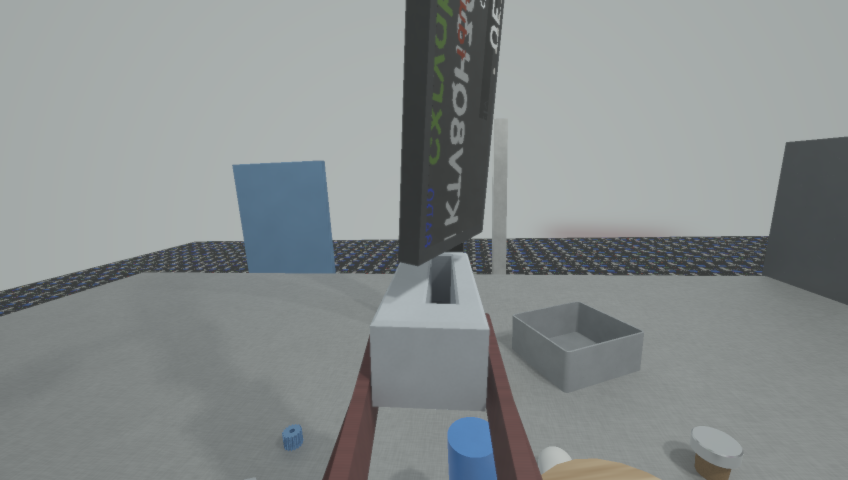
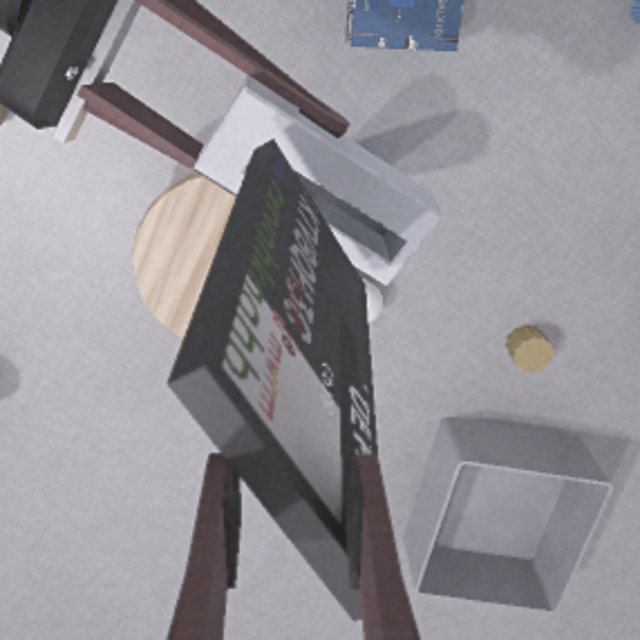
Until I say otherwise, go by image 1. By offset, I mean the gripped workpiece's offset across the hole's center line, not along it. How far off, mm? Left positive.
-3 mm
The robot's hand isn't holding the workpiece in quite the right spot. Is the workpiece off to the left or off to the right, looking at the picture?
It's off to the right.
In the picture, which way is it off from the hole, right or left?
right
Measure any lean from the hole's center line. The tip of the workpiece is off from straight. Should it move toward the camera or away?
toward
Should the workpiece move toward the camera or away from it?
away
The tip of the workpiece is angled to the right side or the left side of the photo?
It is angled to the left side.
